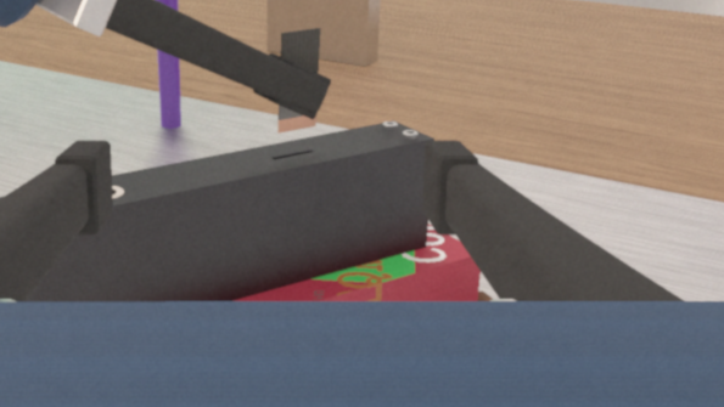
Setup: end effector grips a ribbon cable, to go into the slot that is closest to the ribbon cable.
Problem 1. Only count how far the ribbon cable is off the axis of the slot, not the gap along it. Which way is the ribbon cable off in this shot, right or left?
It's off to the right.
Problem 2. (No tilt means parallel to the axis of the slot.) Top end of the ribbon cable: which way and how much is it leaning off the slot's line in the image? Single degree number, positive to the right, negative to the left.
2°
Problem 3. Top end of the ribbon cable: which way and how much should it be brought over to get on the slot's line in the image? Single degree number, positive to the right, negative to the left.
-2°
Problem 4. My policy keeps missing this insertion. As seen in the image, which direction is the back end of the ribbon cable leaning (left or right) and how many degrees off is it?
Right, 2 degrees
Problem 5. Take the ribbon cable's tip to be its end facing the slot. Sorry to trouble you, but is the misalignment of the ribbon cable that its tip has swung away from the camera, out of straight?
Yes
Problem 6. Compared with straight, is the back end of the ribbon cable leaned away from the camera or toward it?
Toward the camera
